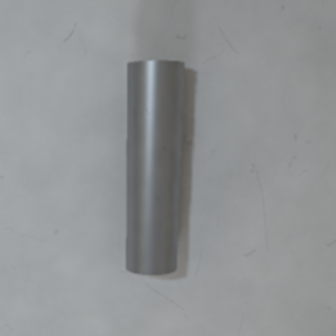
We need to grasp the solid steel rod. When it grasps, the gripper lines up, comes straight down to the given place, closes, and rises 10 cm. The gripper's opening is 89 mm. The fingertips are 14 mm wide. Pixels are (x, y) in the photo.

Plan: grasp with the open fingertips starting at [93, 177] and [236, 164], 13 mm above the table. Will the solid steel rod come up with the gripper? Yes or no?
Yes
